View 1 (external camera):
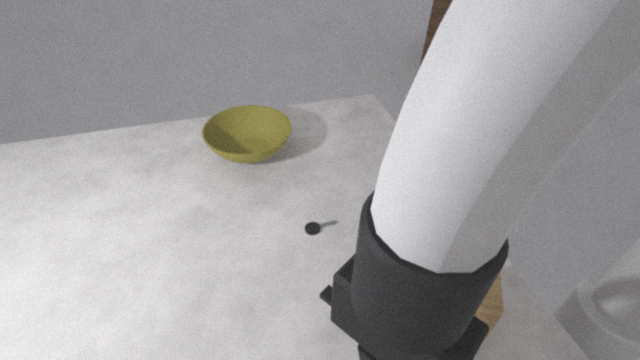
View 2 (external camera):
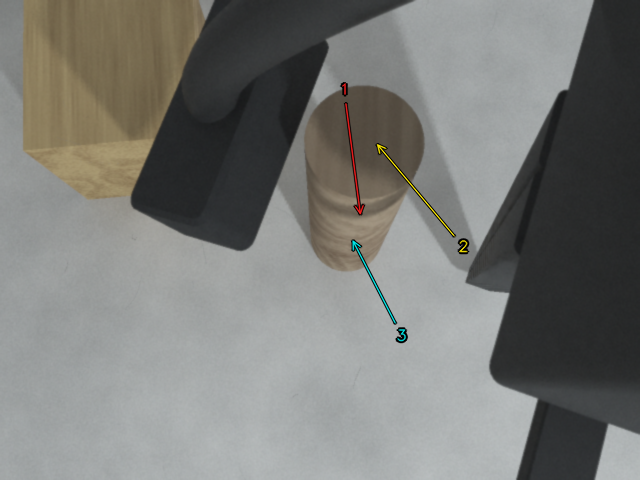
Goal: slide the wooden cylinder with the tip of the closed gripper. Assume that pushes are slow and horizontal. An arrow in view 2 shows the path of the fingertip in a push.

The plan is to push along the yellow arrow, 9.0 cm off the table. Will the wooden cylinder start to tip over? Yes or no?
Yes
